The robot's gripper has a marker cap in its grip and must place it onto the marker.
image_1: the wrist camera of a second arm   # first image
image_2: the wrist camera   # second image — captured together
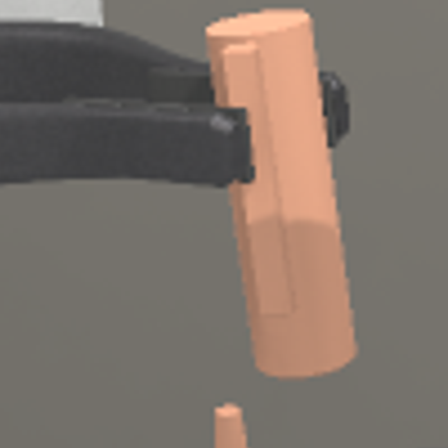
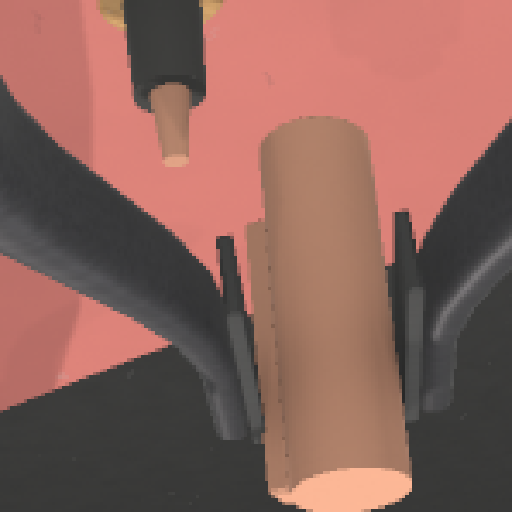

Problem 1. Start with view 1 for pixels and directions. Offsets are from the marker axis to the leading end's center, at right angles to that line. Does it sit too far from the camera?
Yes.
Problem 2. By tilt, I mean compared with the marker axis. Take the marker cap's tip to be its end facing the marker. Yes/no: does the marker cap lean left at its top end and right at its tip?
yes
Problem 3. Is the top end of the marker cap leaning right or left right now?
Left
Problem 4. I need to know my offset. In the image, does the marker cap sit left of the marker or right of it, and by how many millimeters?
Right of it, 10 mm
